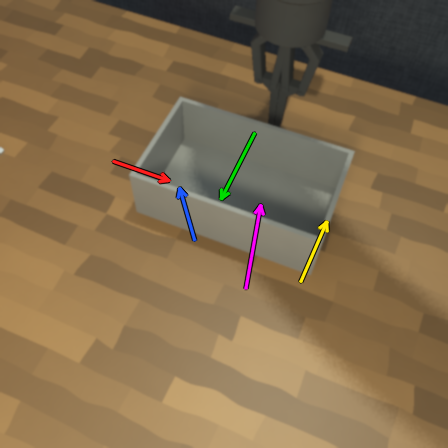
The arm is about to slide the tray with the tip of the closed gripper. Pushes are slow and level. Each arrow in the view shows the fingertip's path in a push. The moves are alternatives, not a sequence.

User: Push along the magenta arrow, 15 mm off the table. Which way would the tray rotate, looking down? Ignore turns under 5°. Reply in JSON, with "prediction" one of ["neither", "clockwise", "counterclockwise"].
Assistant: {"prediction": "counterclockwise"}

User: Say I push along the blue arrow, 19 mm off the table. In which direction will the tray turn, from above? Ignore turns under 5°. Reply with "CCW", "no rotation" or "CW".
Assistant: CW
